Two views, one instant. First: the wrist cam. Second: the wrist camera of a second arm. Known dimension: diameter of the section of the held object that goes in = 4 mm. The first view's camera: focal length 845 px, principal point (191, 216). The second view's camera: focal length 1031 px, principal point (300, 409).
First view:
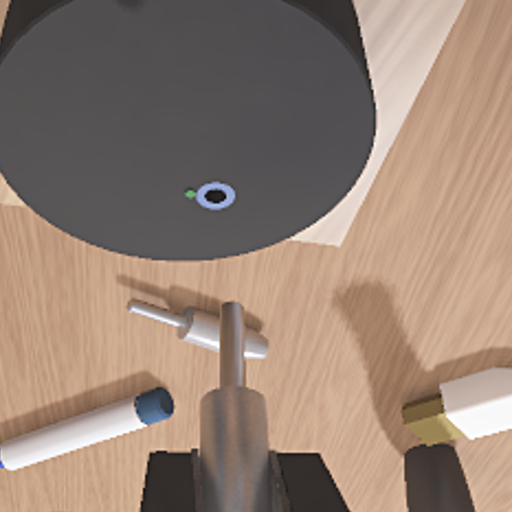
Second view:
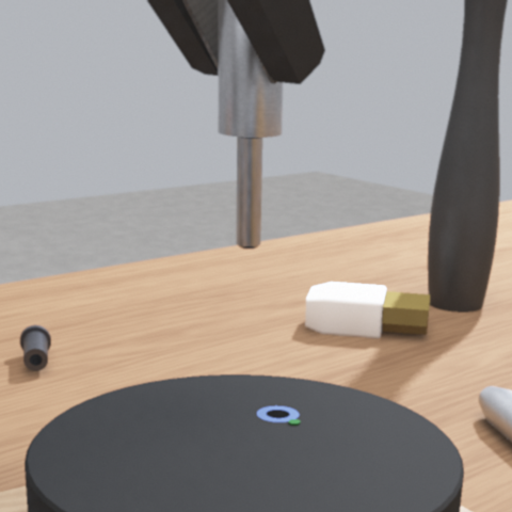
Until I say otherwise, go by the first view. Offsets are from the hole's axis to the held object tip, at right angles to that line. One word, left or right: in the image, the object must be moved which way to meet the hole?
left

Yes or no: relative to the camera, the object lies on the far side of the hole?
No

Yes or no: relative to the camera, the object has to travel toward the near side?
No

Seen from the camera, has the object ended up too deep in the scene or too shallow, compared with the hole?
Too shallow
